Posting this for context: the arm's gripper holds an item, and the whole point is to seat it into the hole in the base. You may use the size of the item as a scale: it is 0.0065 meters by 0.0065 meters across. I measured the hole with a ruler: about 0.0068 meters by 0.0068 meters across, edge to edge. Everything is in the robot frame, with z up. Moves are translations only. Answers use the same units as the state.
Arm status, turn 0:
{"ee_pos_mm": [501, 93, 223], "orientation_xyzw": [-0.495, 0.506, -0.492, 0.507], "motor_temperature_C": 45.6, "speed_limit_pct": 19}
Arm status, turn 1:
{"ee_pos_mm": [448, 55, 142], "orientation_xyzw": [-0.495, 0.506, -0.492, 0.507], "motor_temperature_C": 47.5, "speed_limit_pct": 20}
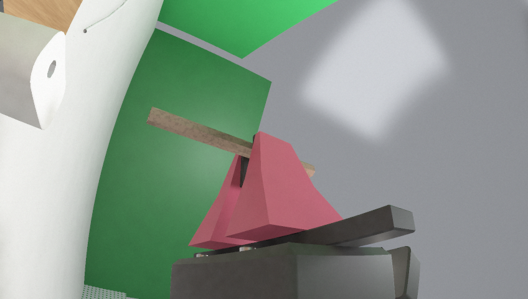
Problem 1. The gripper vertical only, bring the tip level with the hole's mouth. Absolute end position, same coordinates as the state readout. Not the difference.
[448, 55, 99]
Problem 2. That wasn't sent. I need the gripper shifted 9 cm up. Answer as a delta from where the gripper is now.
[0, 0, 90]
